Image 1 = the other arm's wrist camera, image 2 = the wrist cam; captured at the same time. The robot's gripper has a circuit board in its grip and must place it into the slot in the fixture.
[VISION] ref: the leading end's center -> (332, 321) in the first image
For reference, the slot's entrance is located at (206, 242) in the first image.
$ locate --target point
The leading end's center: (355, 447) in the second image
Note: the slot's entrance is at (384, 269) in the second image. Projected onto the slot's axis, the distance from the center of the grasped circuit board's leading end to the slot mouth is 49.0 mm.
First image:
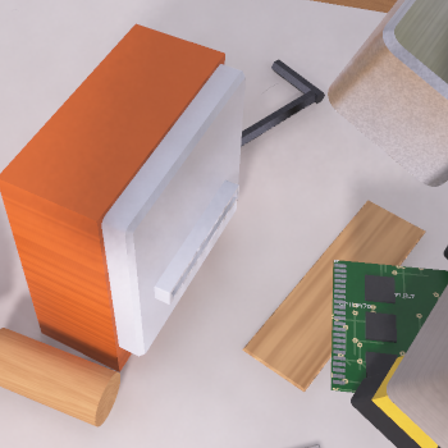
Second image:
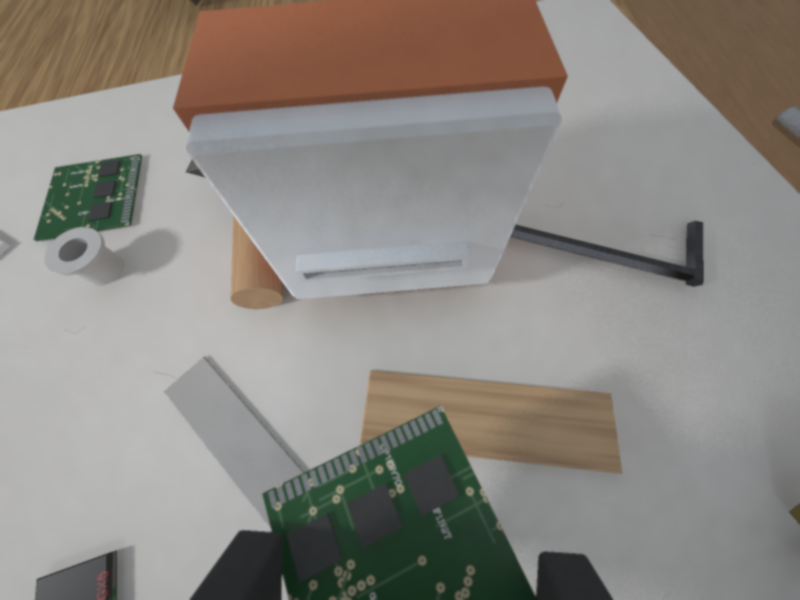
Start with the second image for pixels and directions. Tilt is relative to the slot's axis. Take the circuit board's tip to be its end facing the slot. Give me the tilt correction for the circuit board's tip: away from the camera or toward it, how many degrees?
Toward the camera, 3°
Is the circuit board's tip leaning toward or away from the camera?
It's leaning away from the camera.
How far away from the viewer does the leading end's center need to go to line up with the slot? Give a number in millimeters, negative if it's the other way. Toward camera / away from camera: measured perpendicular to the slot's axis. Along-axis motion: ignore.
1
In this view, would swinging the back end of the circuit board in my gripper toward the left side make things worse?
No
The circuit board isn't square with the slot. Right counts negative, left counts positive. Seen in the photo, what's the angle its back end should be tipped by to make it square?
20°
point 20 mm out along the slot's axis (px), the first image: (259, 265)
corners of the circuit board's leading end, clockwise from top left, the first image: (333, 260), (331, 386), (330, 388), (333, 263)
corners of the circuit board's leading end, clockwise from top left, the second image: (263, 492), (439, 405), (439, 406), (266, 491)
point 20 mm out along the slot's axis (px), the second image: (388, 332)
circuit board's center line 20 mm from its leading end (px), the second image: (389, 537)
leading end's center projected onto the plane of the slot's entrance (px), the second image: (351, 270)
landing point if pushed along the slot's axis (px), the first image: (192, 260)
